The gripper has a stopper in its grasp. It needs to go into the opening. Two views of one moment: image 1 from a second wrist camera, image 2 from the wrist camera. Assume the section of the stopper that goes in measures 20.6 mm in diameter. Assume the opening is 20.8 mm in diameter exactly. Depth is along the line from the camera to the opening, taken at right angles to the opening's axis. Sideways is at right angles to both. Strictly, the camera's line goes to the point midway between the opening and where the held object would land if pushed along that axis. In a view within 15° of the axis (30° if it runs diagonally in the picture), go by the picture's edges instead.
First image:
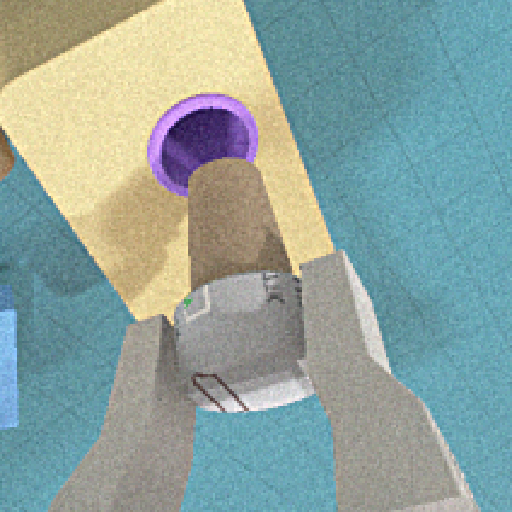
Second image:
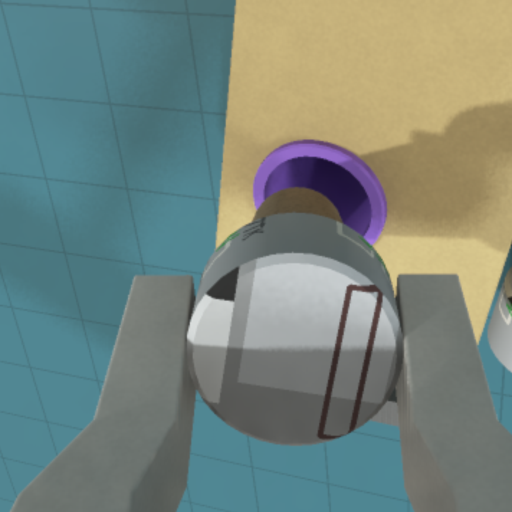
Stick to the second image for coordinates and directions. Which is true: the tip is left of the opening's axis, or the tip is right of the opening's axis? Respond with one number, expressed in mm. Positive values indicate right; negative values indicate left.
-0.9
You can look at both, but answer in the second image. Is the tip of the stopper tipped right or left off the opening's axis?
Left
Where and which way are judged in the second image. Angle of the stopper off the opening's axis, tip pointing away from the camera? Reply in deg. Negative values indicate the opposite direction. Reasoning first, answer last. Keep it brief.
Tip at [297, 230]
30 mm back along its center line: [295, 302]
If it were straight, that would be at [234, 338]
The difference has a component of 50.3 px toward the camera
At about 4.7 px/mm, that's 50.3 / 4.7 = 10.7 mm
Its rear end leans asin(10.7 / 30) = 21° that way, so its tip points away from the camera
Answer: 21
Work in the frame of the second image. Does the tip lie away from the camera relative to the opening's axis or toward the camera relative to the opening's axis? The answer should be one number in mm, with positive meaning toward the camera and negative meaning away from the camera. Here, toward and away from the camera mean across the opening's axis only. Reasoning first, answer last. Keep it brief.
The second image: tip at [297, 230], opening at [316, 205]
The first image: tip at [224, 180], opening at [205, 149]
Let g be the gap along the axis, d the offset away from the second image's camera, and s the offset to the right in the second image
s ≈ -0.9 mm
In the second image it looks 5.4 mm out along the axis: 0.62 g + 0.79 d = 5.4
In the first image it looks 7.7 mm out along the axis: 0.55 g - 0.78 d - 0.29 s = 7.7
Solving: g = 11.0 mm, d = -1.8 mm
Answer: 1.8
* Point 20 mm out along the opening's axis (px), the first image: [232, 197]
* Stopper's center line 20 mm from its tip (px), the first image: [238, 261]
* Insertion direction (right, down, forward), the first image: [-0.29, -0.61, 0.74]
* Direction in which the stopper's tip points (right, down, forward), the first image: [-0.13, -0.87, 0.47]
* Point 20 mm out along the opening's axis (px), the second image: [280, 268]
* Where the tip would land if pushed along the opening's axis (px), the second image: [316, 196]
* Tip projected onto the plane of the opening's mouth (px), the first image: [209, 155]
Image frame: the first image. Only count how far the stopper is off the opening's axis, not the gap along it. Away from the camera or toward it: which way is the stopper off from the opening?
away
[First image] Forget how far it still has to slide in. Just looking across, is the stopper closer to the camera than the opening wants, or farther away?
farther away
